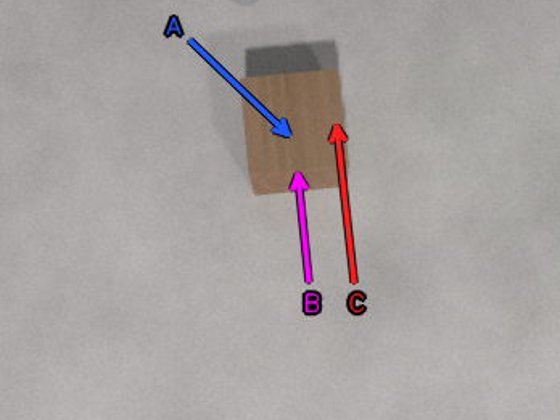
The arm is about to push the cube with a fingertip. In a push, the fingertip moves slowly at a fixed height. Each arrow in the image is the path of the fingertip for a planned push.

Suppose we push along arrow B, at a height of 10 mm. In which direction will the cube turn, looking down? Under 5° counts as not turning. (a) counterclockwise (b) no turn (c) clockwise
b
